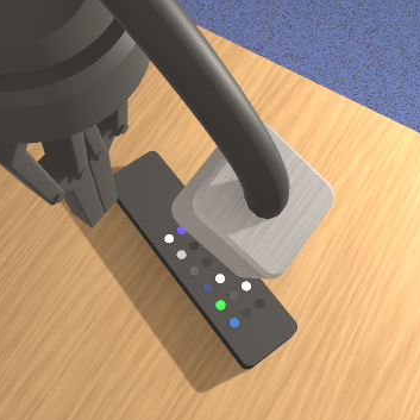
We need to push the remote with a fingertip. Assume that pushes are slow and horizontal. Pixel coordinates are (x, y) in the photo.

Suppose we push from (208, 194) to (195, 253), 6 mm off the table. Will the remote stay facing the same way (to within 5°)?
No
